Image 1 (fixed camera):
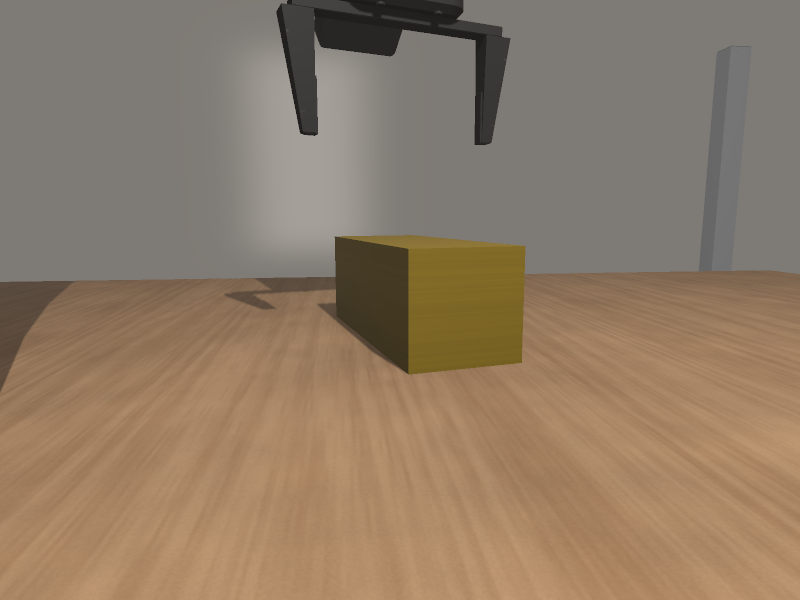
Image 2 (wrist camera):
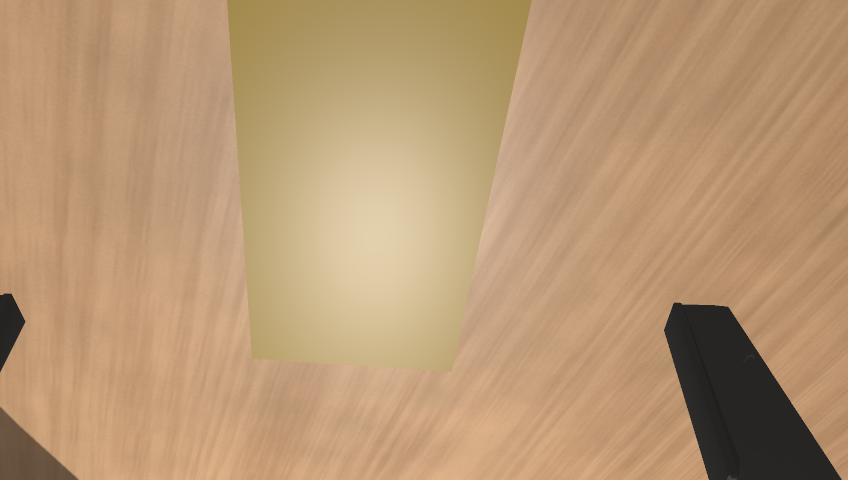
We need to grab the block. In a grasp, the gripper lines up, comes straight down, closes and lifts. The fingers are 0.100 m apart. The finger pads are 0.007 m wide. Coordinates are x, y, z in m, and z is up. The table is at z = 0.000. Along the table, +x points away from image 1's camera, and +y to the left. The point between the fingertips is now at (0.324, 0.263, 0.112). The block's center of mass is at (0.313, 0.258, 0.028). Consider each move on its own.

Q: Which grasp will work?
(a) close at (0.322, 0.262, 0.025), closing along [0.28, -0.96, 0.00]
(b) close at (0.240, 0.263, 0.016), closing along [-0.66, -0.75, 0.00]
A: (a)

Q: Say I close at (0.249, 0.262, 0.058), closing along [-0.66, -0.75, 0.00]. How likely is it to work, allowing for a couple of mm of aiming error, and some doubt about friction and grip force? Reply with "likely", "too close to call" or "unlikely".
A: unlikely

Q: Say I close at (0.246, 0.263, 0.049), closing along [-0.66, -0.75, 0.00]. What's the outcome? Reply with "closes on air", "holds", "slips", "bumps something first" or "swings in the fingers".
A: slips

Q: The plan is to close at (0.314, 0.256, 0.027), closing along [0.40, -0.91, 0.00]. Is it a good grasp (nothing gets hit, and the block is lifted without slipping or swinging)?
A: Yes

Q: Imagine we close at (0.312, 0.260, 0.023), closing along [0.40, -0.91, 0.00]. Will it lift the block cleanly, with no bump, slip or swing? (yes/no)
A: yes

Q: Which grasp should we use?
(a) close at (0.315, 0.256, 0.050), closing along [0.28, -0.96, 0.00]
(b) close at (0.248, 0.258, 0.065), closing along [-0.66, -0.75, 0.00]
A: (a)
